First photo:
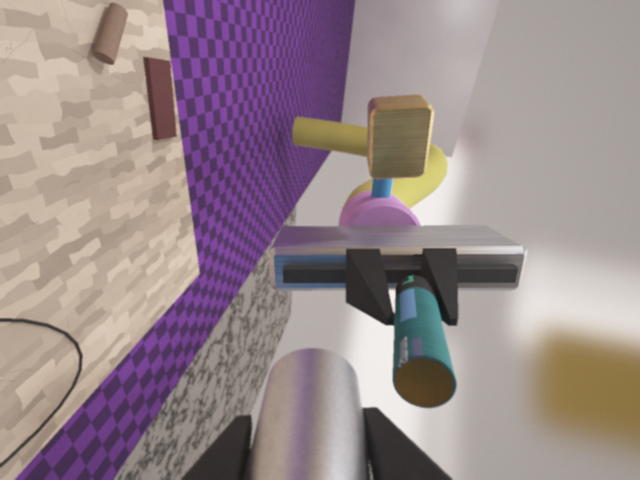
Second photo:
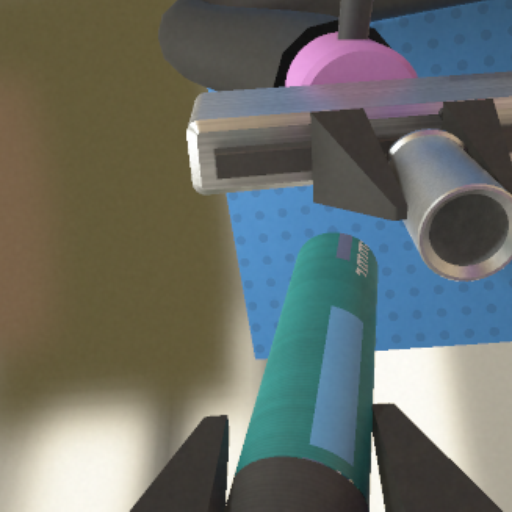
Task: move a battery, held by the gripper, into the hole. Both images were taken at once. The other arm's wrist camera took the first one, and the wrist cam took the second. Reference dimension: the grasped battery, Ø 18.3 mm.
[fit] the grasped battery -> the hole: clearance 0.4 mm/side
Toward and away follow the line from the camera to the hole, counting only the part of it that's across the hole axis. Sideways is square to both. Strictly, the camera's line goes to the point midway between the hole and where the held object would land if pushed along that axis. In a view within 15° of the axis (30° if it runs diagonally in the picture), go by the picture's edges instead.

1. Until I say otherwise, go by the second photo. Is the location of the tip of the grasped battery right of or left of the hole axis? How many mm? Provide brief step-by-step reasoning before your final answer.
Tip at [337, 266], hole at [472, 235]
Gap along the axis ≈ 4.5 mm
Pushed straight in, it lands at [334, 255]
Its miss has a component of 133.1 px left
Scale that way ≈ 4.31 px/mm
Offset = 133.1 / 4.31 = 30.9 mm
So: left, 30.9 mm
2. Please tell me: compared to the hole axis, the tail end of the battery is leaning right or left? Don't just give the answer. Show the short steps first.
Tip at [337, 266]
30 mm back along its center line: [319, 375]
If it were straight, that would be at [357, 366]
The difference has a component of 39.3 px left
At about 5.87 px/mm, that's 39.3 / 5.87 = 6.7 mm
Its tail end leans asin(6.7 / 30) = 13° that way, so its tip points right
So: left
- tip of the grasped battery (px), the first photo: [423, 383]
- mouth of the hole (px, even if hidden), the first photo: [313, 385]
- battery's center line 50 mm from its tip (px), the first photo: [415, 306]
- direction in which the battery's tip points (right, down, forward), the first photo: [-0.24, 0.25, -0.94]
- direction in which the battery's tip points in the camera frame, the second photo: [0.16, -0.37, 0.91]
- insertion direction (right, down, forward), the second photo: [-0.05, -0.31, 0.95]
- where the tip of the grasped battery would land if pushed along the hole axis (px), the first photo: [428, 395]
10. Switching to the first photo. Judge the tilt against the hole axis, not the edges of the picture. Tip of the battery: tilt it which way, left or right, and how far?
12° to the right
